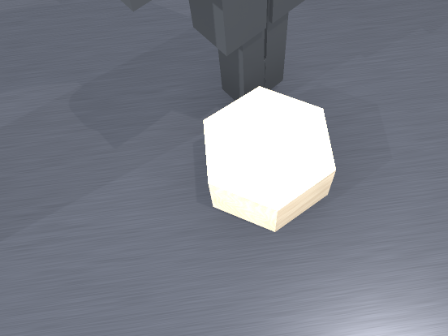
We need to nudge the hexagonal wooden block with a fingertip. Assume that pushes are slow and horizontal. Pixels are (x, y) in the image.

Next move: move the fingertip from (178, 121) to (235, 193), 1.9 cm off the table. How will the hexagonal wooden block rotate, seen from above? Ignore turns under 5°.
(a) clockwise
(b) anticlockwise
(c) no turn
b
